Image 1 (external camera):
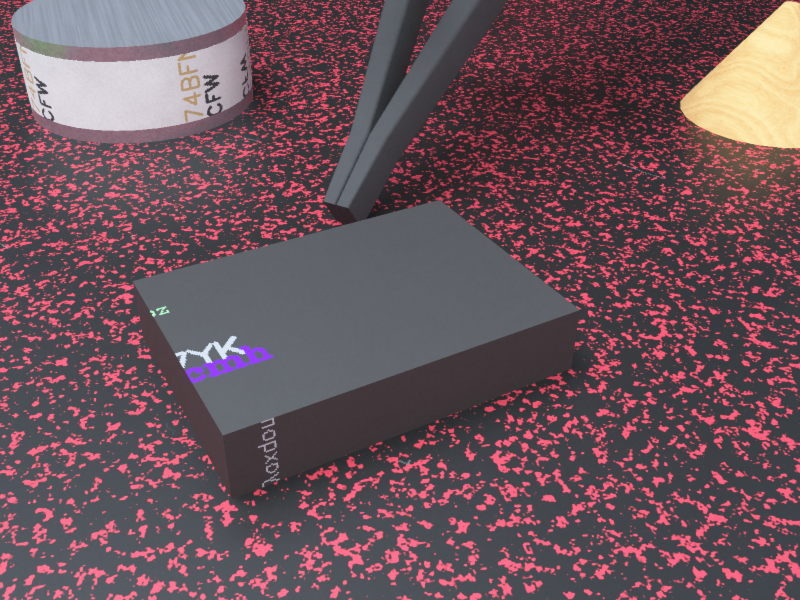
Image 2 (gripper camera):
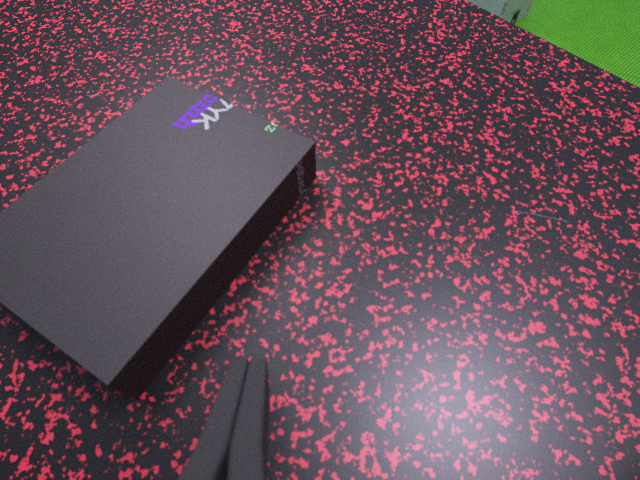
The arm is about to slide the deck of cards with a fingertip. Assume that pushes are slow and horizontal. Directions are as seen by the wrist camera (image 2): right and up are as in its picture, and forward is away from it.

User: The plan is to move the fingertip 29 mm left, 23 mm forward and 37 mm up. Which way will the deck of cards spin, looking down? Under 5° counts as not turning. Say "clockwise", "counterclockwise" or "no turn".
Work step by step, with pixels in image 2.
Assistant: The push goes from (251, 380) to (169, 232).
In image 2, it goes mostly up.
The center of mass is at (155, 212). Projected to the push's height, it's at (158, 217).
The push's line passes through the center of mass.
Pushing up, through the center of mass, slides it with almost no turn.
Answer: no turn
